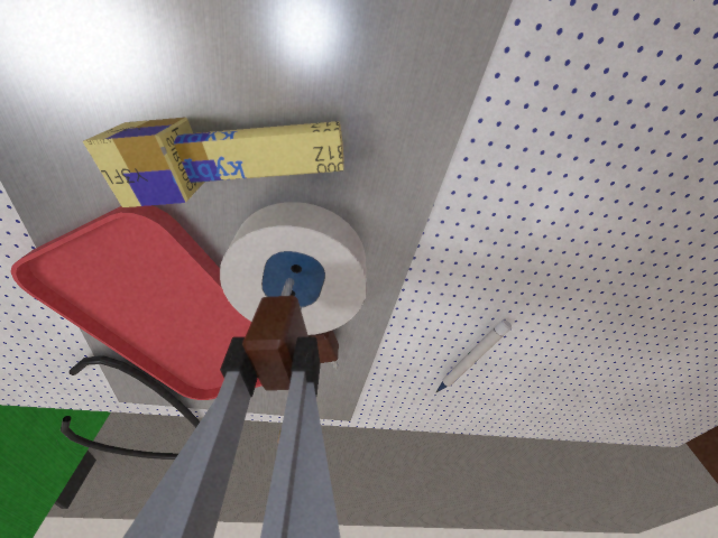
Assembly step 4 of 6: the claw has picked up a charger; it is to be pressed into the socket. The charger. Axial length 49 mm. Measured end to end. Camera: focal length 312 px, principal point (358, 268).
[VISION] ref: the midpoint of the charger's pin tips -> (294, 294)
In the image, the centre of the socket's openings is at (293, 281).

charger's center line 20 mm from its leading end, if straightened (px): (288, 322)
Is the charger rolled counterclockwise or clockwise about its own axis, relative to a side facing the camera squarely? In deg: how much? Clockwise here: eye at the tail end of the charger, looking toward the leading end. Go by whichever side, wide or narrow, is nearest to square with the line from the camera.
25° counterclockwise
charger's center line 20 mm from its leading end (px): (286, 321)
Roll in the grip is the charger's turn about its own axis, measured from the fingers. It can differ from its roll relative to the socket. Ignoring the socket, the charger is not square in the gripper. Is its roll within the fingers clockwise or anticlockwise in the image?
Anticlockwise
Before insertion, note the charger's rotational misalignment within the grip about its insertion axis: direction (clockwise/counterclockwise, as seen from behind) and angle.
Counterclockwise, 5°
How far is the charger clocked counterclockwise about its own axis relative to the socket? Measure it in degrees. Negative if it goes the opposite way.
+24
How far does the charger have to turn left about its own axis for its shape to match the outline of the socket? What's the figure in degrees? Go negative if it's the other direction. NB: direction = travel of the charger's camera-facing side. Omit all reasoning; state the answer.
-24
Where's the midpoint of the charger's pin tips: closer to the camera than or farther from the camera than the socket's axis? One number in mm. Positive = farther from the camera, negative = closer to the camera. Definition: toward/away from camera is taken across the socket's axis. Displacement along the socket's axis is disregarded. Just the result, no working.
+2
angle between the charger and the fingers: 4°
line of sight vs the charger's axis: 43°
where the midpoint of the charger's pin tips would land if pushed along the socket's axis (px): (296, 285)
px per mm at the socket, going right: 1.8
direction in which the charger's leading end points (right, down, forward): [0.03, -0.59, 0.80]
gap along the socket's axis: 8 mm
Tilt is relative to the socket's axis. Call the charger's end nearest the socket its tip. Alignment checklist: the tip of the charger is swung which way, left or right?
right
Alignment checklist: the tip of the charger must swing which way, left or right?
left
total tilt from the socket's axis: 3°
